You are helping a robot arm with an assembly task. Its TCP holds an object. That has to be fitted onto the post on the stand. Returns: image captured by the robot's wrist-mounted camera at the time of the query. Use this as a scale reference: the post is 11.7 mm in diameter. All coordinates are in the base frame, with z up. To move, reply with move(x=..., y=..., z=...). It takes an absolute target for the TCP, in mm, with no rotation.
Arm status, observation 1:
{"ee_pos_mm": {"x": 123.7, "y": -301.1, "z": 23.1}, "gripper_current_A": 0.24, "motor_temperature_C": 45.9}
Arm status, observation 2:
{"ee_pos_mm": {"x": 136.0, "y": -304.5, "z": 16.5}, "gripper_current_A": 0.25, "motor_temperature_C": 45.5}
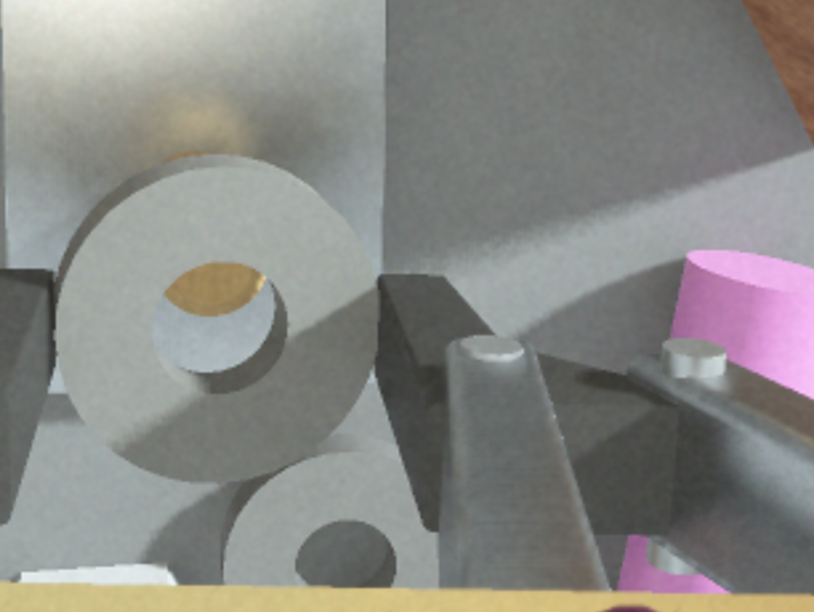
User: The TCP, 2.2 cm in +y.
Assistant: move(x=136.0, y=-282.5, z=16.5)
